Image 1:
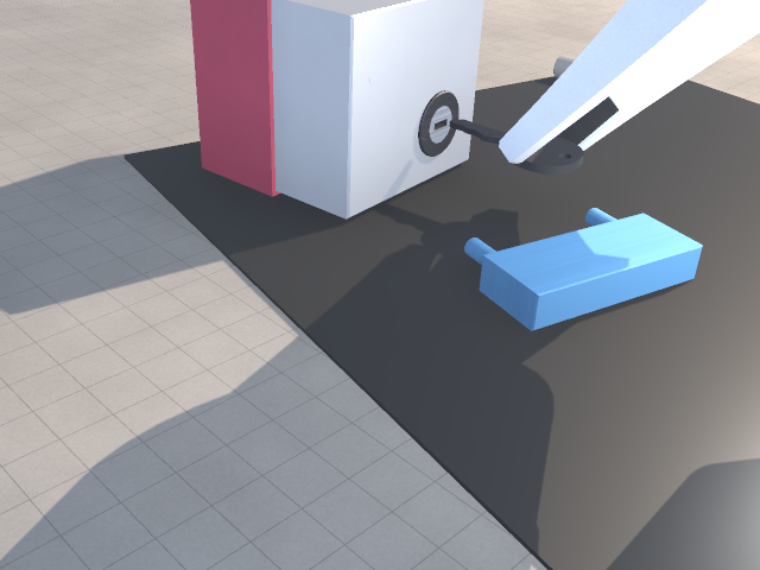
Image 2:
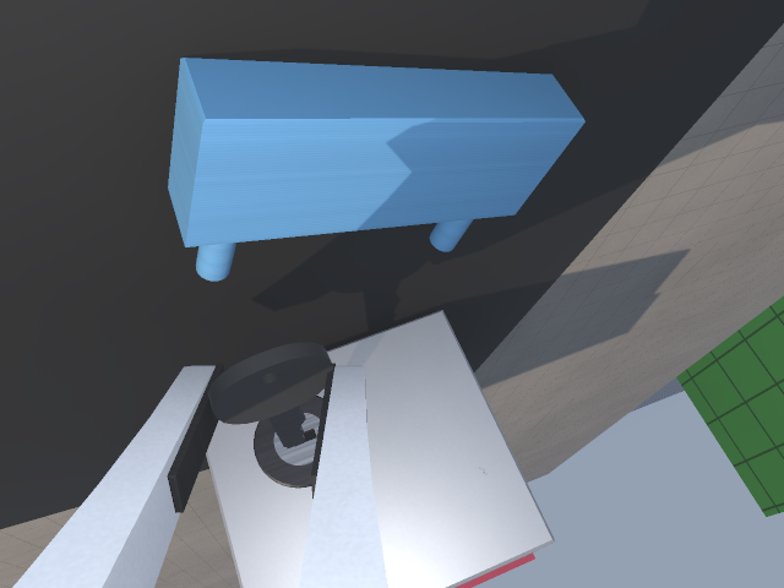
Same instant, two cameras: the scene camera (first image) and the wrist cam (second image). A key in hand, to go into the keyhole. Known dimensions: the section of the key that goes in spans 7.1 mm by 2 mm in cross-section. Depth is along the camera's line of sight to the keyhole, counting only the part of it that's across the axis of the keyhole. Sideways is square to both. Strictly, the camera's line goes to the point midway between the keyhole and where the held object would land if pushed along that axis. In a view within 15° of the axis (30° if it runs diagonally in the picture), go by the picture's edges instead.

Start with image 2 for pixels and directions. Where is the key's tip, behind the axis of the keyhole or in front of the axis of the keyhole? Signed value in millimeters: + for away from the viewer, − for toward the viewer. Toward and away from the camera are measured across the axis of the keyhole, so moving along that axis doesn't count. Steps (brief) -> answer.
Image 2: leading end at (298, 440), keyhole at (300, 438)
Image 1: leading end at (451, 122), keyhole at (440, 124)
Let g be the gap along the axis, d the offset away from image 2's camera, and s the offset to the right in image 2
s ≈ -0.7 mm
In image 2 it looks -0.3 mm out along the axis: 0.28 g + 0.96 d + 0.01 s = -0.3
In image 1 it looks 3.3 mm out along the axis: 0.85 g + 0.26 d - 0.46 s = 3.3
Solving: g = 3.9 mm, d = -1.5 mm
So: -1.5
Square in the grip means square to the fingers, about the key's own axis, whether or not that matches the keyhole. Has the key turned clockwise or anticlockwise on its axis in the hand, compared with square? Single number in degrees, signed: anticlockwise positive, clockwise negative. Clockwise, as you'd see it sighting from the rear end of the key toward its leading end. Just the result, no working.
24
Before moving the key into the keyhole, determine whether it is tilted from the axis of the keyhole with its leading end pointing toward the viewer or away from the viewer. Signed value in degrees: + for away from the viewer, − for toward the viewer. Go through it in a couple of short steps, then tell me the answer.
Leading end at (298, 440)
30 mm back along its center line: (279, 397)
If it were straight, that would be at (280, 401)
The difference has a component of 3.5 px away from the viewer
At about 4.81 px/mm, that's 3.5 / 4.81 = 0.7 mm
Its rear end leans asin(0.7 / 30) = 1° that way, so its leading end points toward the viewer
So: -1
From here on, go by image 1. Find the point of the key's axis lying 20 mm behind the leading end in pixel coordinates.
(500, 139)
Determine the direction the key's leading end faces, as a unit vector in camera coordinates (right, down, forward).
[-0.78, -0.37, 0.51]
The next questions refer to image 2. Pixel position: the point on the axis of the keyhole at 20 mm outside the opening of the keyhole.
(289, 414)
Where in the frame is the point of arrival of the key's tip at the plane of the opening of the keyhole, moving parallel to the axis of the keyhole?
(300, 445)
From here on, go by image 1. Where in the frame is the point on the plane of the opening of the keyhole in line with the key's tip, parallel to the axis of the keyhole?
(441, 120)
